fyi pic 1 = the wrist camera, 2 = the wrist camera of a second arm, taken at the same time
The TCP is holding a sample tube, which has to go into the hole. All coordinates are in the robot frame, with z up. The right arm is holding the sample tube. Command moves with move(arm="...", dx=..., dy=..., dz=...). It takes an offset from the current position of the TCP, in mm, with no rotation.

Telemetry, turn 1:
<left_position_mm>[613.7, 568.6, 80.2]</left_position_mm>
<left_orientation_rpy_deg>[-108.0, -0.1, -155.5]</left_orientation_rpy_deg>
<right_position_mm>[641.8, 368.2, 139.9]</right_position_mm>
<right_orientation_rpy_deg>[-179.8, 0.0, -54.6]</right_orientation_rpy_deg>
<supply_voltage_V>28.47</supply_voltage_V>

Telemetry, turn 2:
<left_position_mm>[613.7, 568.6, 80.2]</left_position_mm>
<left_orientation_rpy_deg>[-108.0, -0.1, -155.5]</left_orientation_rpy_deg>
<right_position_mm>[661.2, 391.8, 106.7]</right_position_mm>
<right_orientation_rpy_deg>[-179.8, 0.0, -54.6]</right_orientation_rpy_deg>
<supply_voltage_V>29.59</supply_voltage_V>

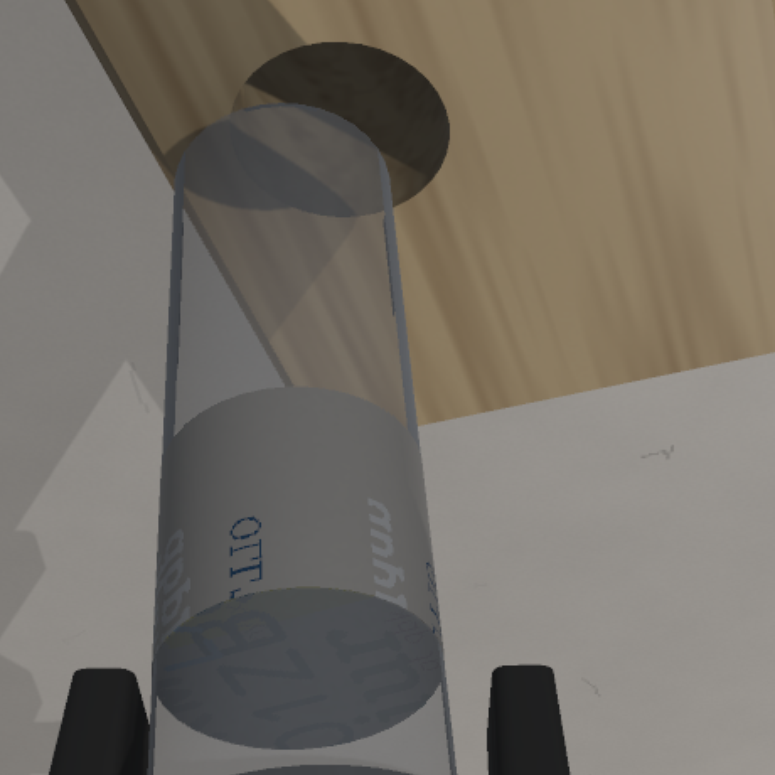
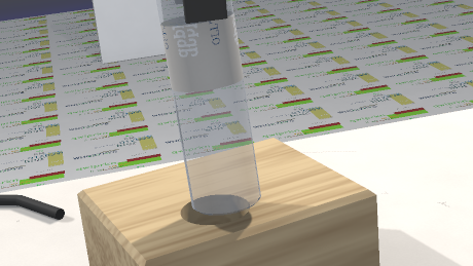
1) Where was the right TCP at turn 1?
[641.8, 368.2, 139.9]
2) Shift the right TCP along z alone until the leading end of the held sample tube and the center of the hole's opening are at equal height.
move(arm="right", dx=0.0, dy=0.0, dz=-4.4)
